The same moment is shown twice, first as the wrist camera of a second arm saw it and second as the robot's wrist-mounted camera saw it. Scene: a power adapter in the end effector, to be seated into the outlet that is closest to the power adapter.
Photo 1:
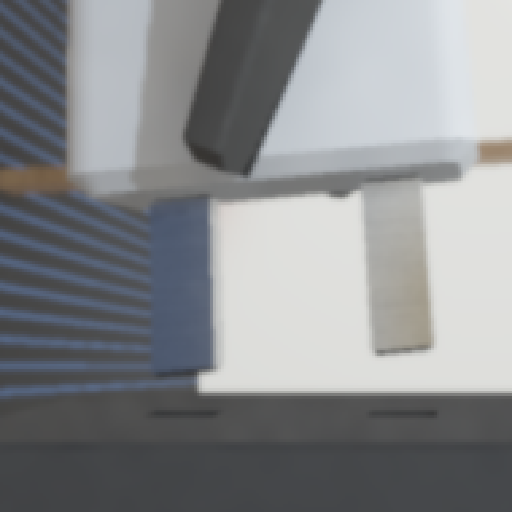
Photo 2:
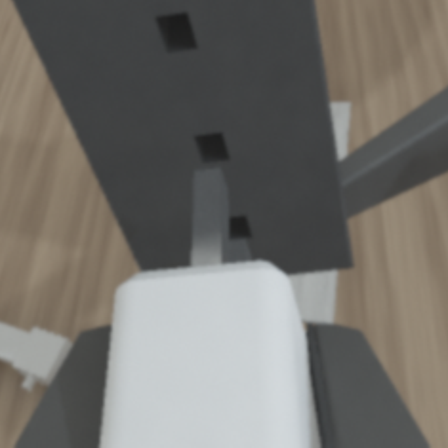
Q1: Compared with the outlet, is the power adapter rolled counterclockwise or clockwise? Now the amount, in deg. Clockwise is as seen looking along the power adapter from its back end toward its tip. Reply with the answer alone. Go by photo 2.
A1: 0 degrees
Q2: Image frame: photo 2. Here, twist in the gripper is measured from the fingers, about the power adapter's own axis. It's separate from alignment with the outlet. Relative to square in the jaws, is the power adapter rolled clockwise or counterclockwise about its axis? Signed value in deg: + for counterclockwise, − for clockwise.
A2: 11
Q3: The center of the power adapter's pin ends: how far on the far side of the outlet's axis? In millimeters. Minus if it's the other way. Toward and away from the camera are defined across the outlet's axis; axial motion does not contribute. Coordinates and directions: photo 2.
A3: 0
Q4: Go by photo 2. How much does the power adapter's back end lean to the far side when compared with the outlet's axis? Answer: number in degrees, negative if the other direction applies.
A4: 5
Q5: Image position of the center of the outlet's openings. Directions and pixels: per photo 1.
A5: [293, 413]
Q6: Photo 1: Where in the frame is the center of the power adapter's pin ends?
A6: [296, 363]
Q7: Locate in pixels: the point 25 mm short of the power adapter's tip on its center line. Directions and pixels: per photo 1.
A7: [285, 121]
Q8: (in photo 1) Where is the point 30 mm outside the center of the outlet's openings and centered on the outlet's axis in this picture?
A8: [305, 117]
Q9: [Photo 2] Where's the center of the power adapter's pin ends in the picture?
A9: [224, 214]
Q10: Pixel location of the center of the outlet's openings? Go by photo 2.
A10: [225, 190]
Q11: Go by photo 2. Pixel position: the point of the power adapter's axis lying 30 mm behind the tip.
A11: [226, 417]
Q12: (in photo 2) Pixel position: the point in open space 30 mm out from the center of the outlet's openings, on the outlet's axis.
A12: [226, 372]
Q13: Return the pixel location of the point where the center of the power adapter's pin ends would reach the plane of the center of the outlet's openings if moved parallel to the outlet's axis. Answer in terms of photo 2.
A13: [224, 189]
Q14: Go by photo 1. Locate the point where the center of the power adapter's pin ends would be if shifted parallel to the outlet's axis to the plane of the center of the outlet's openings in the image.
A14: [294, 413]
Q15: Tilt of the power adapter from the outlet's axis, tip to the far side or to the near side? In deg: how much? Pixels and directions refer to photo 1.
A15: near side, 2 degrees
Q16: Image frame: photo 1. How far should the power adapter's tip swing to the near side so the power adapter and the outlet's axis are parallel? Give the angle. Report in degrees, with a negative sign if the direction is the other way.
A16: -2
